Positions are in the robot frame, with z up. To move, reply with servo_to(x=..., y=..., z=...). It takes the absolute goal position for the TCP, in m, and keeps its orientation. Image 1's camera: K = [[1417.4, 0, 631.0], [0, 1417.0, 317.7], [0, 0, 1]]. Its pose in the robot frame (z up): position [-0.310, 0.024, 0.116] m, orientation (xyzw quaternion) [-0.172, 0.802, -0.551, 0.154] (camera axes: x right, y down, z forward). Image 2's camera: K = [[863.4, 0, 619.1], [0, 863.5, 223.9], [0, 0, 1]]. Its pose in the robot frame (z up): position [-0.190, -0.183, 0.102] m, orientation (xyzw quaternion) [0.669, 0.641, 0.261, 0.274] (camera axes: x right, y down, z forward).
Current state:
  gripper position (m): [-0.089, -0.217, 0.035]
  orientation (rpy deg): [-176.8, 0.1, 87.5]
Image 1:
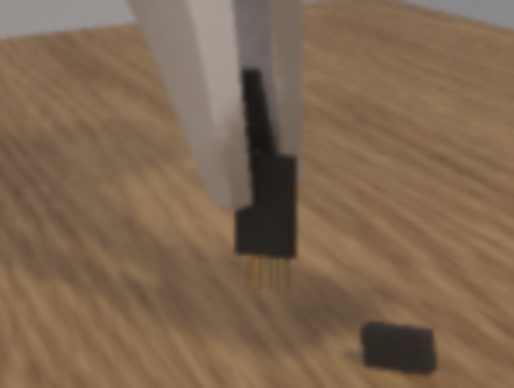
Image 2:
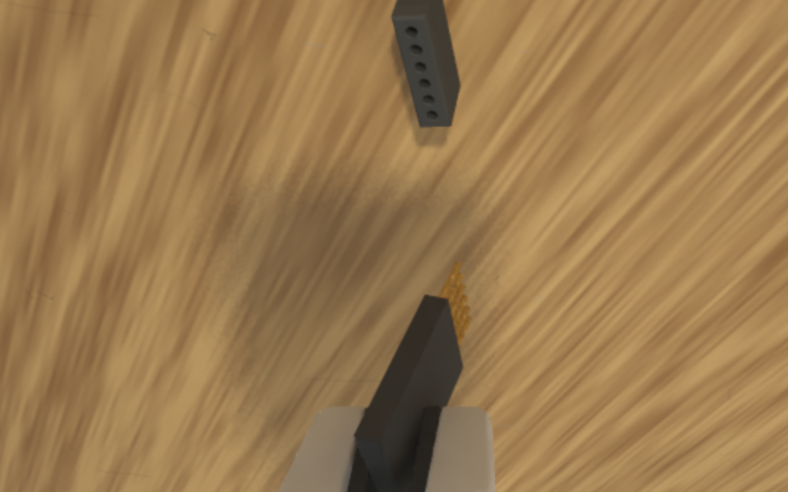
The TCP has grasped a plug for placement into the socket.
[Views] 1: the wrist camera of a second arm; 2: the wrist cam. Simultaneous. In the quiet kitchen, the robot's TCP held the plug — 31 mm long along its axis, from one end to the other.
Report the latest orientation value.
[-176.8, 0.1, 87.5]
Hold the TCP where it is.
servo_to(x=-0.089, y=-0.217, z=0.035)
